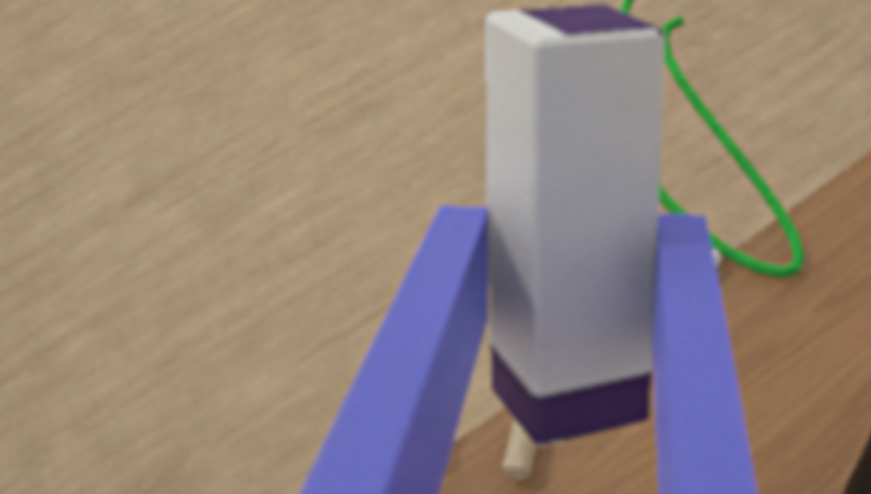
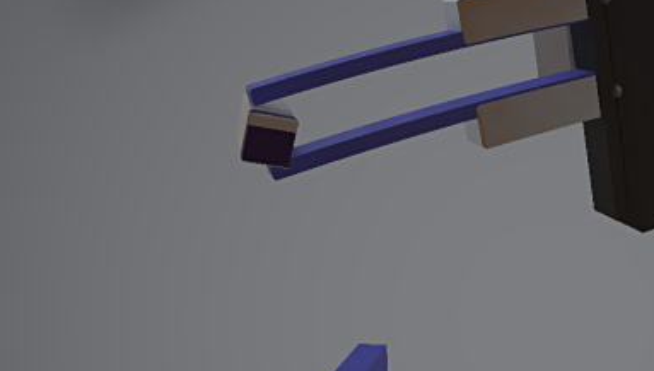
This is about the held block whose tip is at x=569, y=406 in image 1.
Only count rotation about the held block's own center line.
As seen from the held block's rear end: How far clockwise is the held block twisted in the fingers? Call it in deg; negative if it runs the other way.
-27.1
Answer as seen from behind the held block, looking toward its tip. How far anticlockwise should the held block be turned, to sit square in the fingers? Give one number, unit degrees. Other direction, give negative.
-27.1
